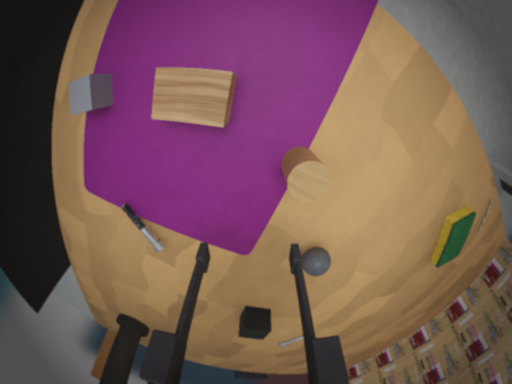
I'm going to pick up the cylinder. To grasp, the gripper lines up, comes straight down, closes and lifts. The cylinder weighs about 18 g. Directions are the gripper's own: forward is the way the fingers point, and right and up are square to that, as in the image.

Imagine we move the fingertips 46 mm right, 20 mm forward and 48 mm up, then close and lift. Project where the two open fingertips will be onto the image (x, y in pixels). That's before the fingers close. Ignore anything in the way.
[271, 182] and [350, 182]

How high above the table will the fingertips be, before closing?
33 mm

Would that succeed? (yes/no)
yes
